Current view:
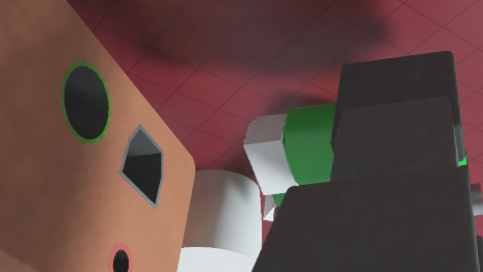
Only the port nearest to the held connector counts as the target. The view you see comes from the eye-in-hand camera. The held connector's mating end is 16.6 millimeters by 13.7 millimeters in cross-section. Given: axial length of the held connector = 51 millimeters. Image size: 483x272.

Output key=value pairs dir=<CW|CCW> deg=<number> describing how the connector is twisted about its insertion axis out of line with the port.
dir=CW deg=17

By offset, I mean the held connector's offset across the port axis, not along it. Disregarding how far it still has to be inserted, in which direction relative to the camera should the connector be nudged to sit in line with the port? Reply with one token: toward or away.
toward

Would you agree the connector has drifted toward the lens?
No
